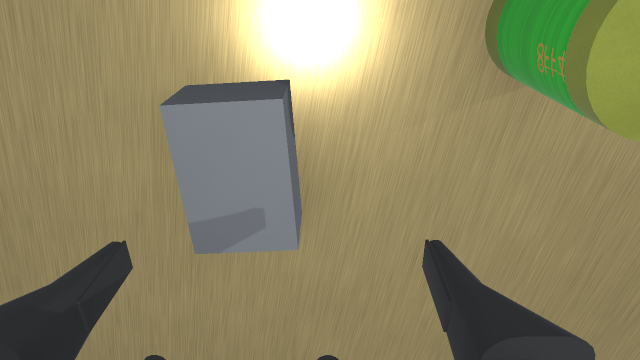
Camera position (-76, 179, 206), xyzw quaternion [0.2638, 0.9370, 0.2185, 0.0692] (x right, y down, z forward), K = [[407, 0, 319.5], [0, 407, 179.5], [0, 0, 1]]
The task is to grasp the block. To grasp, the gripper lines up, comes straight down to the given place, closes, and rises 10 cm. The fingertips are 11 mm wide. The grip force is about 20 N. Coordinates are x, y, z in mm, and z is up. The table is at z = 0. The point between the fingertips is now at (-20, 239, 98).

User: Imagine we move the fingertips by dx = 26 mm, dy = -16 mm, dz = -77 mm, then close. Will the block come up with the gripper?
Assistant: Yes.

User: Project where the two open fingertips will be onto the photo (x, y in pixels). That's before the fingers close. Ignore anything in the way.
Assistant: (136, 159) and (328, 158)

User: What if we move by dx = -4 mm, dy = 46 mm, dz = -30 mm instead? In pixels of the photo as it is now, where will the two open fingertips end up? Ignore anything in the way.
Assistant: (241, 281) and (463, 281)

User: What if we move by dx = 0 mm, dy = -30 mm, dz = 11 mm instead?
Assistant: (35, 201) and (384, 199)
